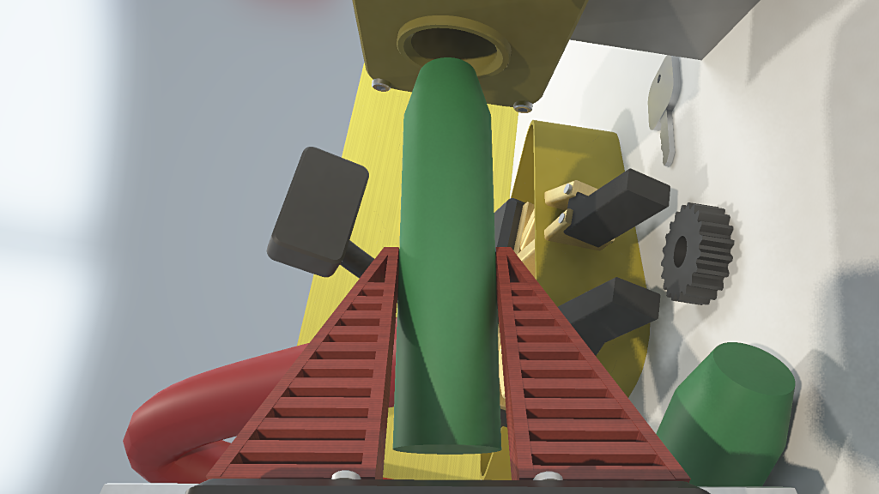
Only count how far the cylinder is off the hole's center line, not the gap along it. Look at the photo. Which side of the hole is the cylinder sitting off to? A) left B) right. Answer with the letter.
A

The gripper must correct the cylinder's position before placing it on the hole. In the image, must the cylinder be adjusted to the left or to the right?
To the right

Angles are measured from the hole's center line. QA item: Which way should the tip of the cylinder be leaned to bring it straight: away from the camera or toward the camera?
The tip should be leaned 14° toward the camera.

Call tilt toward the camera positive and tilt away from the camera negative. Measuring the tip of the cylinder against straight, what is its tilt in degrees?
-14°

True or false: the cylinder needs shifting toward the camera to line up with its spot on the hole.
True

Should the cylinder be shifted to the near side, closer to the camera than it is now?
Yes

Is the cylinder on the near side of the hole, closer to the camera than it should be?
No

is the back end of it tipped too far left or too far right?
right
